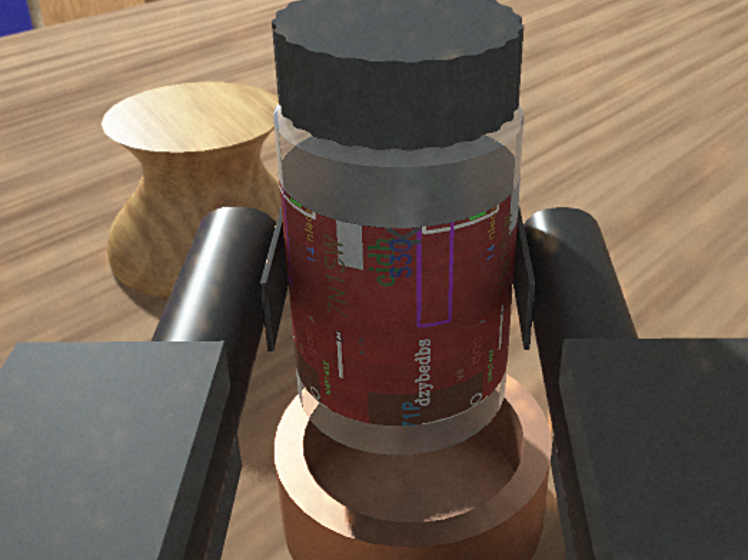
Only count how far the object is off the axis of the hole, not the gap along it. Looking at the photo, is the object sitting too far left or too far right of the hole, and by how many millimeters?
Too far left, 2.0 mm
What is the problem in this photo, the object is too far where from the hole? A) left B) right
A
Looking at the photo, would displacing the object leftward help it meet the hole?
No
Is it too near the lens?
No
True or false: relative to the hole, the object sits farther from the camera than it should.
True
